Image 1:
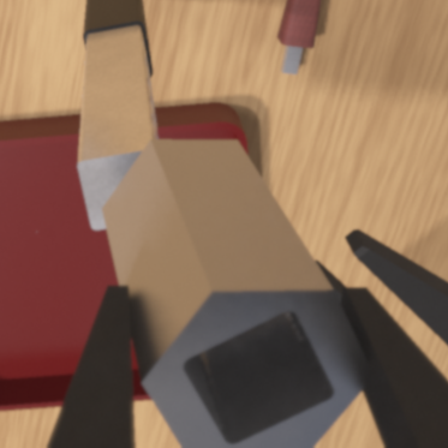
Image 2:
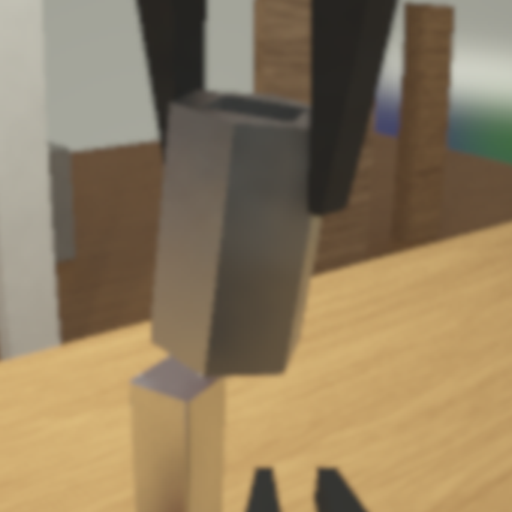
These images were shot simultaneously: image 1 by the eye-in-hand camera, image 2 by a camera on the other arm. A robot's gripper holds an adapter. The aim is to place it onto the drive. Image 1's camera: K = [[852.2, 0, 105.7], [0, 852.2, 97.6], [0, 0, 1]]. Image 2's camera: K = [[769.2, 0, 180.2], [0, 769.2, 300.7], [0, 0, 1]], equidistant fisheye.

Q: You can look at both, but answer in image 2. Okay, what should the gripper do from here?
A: Tilt the adapter's back end 6° to the left and 4° further from the camera, pivoting on its leading end. Turn it 16° clockwise, as seen from its back end. Shift the adapter 8.1 mm to the left and 4.8 mm further from the camera. Then push it straight on.
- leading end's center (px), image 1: [187, 207]
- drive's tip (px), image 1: [123, 190]
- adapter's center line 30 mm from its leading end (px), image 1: [239, 330]
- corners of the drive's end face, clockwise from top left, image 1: [76, 161], [156, 148], [169, 218], [92, 231]
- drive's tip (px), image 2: [178, 377]
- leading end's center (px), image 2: [226, 341]
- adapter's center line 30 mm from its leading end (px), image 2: [250, 164]
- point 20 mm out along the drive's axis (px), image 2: [177, 269]
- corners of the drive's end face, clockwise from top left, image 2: [126, 382], [169, 355], [228, 372], [188, 402]
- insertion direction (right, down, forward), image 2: [0.00, 0.93, 0.38]
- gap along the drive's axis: 9.2 mm
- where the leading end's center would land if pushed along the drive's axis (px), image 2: [225, 391]
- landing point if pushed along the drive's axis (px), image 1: [181, 178]

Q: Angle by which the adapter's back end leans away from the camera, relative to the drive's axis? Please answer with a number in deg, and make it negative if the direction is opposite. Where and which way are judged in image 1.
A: 0
